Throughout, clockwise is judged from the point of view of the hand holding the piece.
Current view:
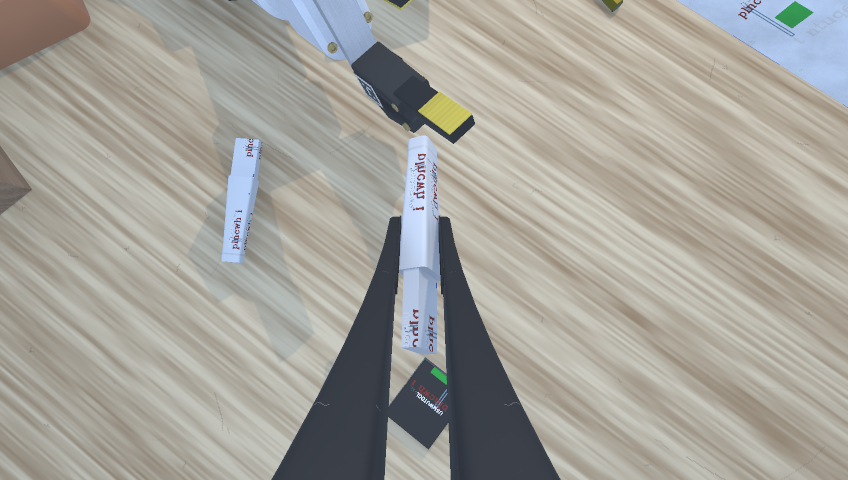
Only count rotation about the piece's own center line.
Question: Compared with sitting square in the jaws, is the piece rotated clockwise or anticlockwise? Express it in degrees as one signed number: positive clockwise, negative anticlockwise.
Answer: -25

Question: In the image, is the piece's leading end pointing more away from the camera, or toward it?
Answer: away

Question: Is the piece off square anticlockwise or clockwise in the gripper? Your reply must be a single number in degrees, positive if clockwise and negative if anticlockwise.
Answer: -25
